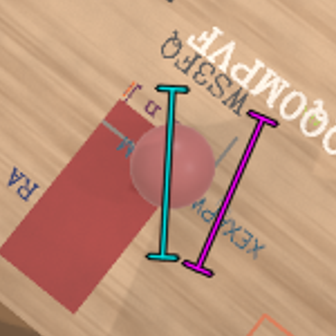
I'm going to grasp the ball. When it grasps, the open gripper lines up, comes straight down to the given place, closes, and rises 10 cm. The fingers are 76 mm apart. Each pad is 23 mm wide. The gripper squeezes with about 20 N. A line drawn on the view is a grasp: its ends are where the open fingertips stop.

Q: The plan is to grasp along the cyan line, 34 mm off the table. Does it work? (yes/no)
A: no
